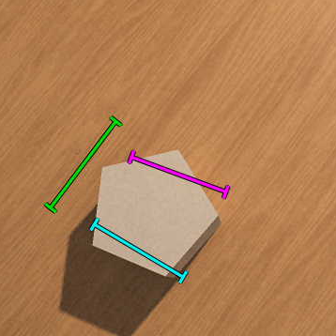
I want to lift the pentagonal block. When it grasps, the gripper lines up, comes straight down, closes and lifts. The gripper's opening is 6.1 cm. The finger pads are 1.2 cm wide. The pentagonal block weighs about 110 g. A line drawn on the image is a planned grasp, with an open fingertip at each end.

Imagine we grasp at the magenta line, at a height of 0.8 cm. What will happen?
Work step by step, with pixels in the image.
Open fingertips: (131, 157) and (225, 191)
Way in: clear.
The fingers overlap it by 3.0 cm from their tips.
They meet a corner or a slope.
That's too steep for friction to hold.
Answer: It slips out as the fingers close.
